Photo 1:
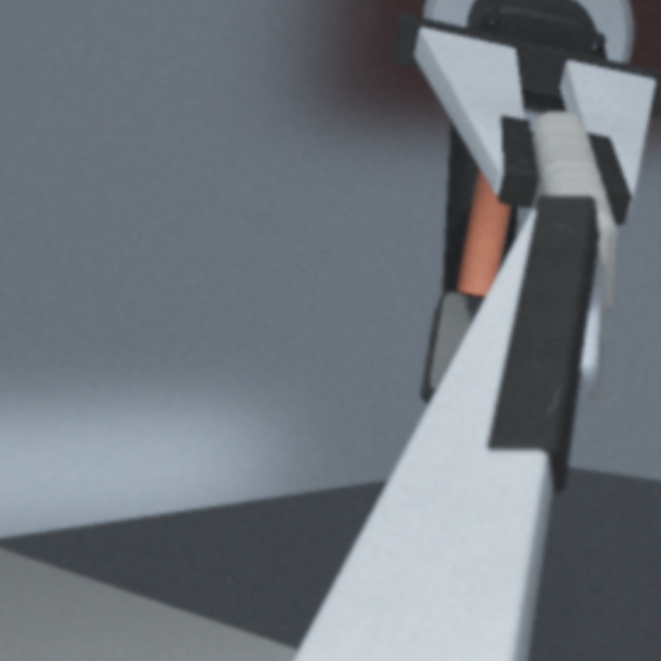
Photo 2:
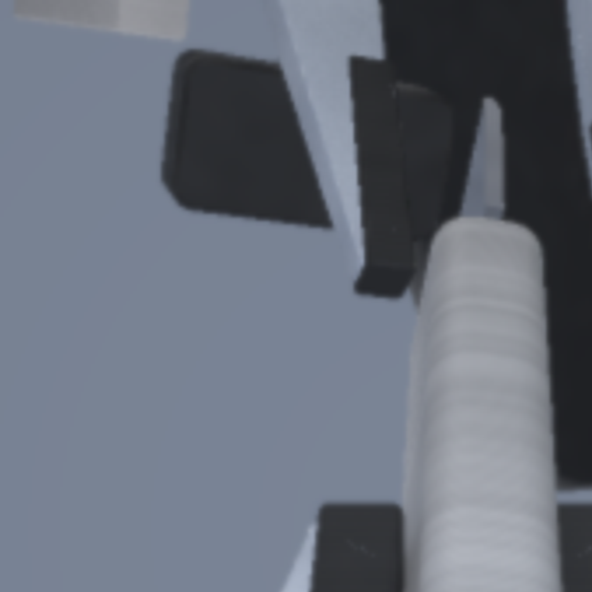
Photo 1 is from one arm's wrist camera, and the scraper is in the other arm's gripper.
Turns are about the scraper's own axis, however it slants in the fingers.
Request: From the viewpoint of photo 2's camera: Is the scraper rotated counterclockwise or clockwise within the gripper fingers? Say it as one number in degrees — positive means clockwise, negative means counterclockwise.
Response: 10.7
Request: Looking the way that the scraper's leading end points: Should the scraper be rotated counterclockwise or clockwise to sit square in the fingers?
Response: counterclockwise
